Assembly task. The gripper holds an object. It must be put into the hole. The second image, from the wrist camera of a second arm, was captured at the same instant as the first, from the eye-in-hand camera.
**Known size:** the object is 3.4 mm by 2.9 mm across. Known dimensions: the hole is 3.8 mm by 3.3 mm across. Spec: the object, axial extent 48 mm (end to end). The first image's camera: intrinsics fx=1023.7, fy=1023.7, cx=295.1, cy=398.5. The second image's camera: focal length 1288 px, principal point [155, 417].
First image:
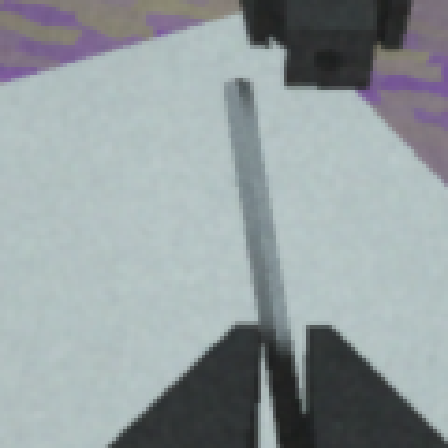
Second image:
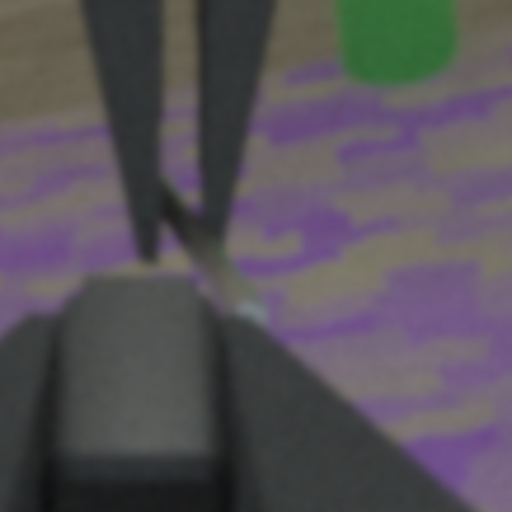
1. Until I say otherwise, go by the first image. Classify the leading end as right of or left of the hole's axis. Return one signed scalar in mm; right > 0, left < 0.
-10

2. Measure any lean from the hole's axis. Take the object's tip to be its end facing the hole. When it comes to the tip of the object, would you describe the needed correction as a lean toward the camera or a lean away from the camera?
Away

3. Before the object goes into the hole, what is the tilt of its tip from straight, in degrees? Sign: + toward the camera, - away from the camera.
+7°

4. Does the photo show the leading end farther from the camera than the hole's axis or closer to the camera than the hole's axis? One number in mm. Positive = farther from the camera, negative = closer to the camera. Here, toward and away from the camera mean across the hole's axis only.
0

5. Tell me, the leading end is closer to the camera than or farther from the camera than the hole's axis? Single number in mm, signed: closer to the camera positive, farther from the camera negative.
0

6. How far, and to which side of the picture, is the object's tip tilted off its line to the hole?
9° to the left

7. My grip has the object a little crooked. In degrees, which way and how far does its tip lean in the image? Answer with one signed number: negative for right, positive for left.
9°

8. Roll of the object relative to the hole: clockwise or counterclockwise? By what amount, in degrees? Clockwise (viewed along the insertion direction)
Hard to tell from this view: somewhere between 12° clockwise and 18° counterclockwise. A closer look or another angle would help.

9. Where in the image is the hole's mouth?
[329, 60]

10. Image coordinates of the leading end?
[237, 85]

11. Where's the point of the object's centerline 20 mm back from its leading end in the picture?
[265, 267]

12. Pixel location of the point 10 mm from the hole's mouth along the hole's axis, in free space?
[329, 143]

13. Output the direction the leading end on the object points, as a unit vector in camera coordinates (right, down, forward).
[-0.15, -0.97, 0.20]

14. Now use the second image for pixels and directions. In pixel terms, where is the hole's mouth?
[138, 329]

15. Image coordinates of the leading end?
[251, 319]

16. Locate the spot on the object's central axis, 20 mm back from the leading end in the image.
[203, 250]

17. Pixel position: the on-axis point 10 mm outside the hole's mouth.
[139, 278]

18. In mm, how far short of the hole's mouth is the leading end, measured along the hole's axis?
3 mm

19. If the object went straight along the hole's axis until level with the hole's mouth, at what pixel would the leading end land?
[253, 335]

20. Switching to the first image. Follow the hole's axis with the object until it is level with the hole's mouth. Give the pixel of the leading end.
[237, 61]
